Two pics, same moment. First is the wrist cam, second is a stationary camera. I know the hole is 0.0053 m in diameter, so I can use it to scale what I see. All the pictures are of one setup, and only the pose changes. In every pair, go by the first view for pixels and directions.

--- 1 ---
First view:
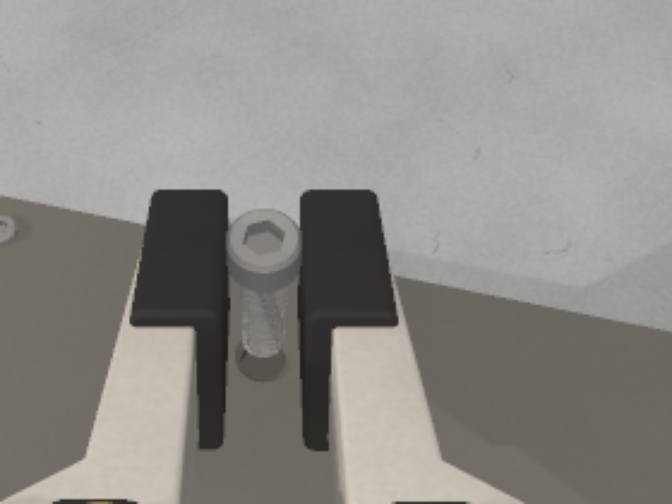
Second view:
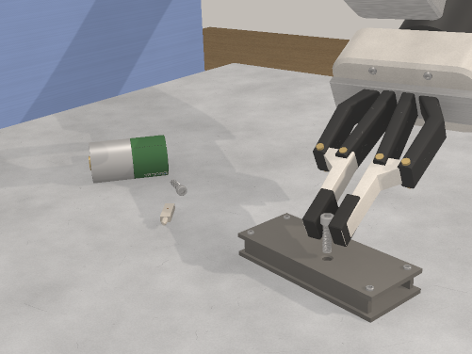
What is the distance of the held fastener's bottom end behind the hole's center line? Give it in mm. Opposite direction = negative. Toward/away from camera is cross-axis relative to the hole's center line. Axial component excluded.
0.0
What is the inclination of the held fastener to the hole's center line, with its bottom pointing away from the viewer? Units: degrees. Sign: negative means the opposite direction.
0
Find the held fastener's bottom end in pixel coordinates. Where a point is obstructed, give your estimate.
(263, 340)

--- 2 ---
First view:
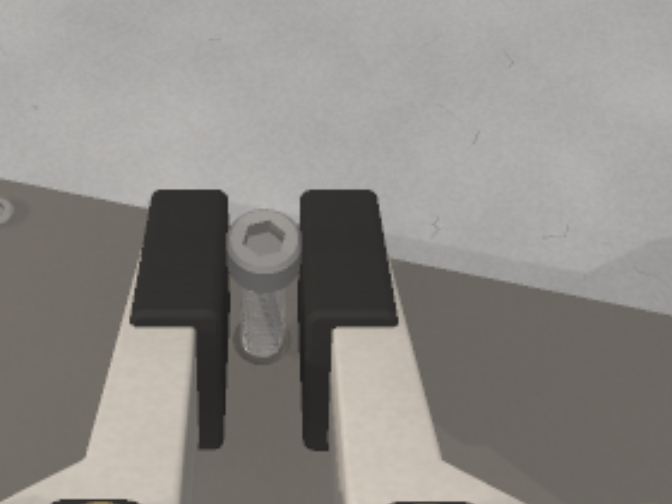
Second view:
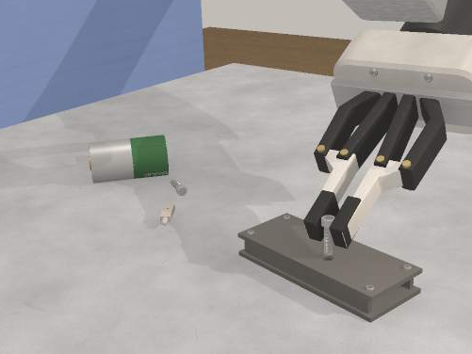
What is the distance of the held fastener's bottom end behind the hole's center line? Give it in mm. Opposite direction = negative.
-1.3
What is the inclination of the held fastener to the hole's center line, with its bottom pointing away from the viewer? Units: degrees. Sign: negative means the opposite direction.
0
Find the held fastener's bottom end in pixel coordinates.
(262, 339)
